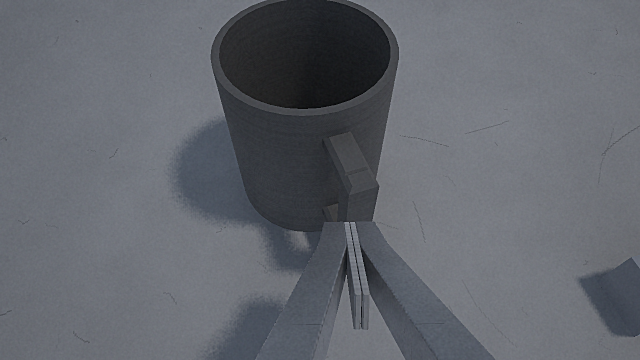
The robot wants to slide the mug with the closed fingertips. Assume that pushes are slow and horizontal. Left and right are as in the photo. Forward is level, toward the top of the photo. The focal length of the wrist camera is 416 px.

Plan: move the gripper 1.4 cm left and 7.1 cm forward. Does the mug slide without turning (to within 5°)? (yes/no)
yes
